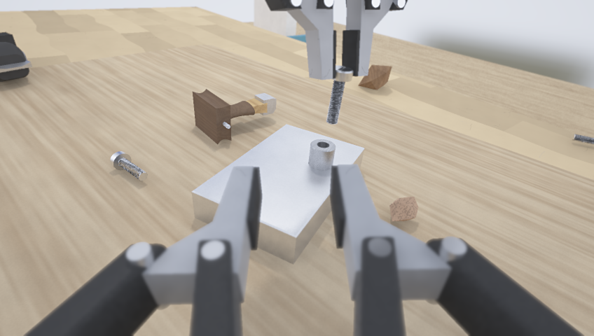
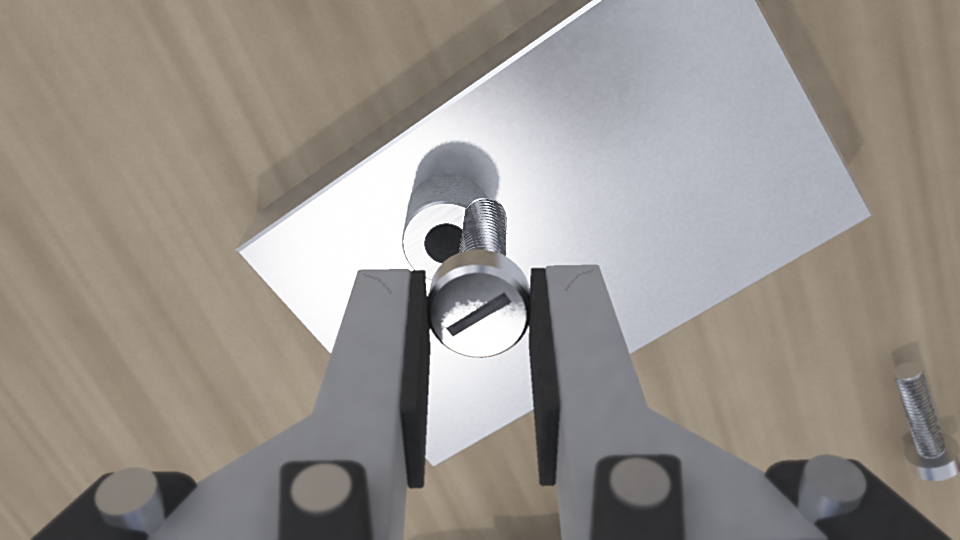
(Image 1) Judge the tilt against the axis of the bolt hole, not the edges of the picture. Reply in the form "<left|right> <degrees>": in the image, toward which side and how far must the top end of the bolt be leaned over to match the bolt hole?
left 2
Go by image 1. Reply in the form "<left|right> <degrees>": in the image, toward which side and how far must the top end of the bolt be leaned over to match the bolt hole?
left 2
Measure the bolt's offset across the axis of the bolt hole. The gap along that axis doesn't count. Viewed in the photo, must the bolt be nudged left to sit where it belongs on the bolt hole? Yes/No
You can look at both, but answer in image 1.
Yes
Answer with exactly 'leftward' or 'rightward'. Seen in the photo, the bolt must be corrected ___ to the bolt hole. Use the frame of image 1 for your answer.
leftward
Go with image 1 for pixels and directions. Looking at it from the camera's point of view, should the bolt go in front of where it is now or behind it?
behind
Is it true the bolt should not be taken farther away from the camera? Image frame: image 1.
No
